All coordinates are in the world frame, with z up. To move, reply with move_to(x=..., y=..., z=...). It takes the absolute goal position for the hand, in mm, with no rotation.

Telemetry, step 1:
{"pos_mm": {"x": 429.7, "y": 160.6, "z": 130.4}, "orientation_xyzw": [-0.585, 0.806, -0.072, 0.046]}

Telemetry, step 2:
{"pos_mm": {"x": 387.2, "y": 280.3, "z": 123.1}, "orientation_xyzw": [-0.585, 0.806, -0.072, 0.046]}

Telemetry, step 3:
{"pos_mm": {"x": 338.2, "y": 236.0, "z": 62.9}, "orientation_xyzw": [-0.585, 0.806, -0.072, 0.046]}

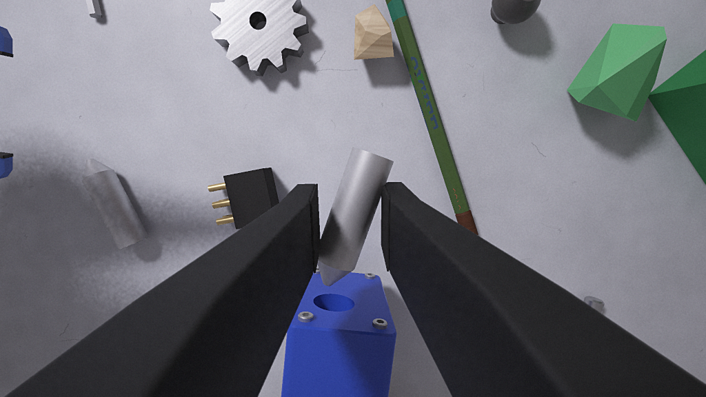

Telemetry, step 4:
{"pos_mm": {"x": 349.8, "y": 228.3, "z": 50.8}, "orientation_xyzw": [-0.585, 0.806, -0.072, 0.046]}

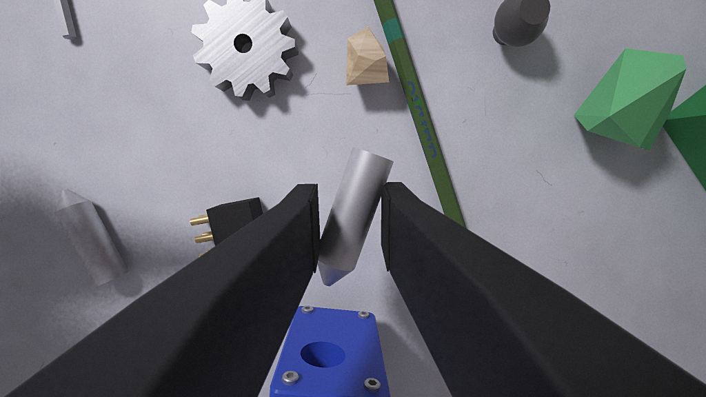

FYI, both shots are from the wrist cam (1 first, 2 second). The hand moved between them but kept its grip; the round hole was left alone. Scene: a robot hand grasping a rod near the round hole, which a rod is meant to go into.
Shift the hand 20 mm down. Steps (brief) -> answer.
Now at {"x": 349.8, "y": 228.3, "z": 50.8}
Move by {"x": 0.0, "y": 0.0, "z": -20.0}
x: 349.8 + 0.0 = 349.8
y: 228.3 + 0.0 = 228.3
z: 50.8 - 20.0 = 30.8
So: move_to(x=349.8, y=228.3, z=30.8)

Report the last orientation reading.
[-0.585, 0.806, -0.072, 0.046]

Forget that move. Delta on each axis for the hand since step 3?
{"x": 11.6, "y": -7.7, "z": -12.1}
